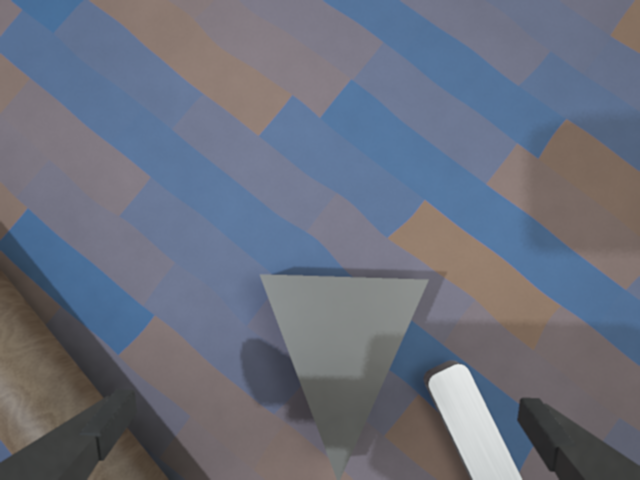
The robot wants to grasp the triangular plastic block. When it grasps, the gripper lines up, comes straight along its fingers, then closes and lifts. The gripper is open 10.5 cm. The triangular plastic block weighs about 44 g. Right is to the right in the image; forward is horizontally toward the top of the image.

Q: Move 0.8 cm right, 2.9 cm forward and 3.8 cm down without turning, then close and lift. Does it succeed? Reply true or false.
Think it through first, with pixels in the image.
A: Open fingertips: [207, 293] and [491, 297]
Their height above the table: 1.8 cm
Way in: clear.
The fingers overlap it by 0.6 cm from their tips.
Width at the pads: 5.7 cm
Once gripped, the pads press on it about 25° from head-on.
Weight: about 44 g
Center of mass: [341, 339]
The pads can hold that.
Answer: true
